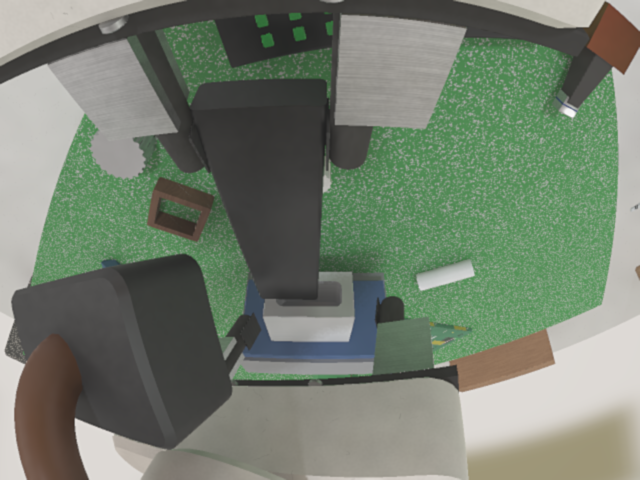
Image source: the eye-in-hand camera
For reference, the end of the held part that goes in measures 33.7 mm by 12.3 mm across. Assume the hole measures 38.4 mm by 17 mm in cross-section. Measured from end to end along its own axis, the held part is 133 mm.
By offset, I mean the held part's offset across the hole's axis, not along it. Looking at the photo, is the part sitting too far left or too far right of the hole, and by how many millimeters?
Too far left, 11.4 mm

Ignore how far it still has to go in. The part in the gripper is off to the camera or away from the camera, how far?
Away from the camera, 3.2 mm.

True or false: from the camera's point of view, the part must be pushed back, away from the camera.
False

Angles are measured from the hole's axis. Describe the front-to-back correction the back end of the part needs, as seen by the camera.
Leaning away from the camera
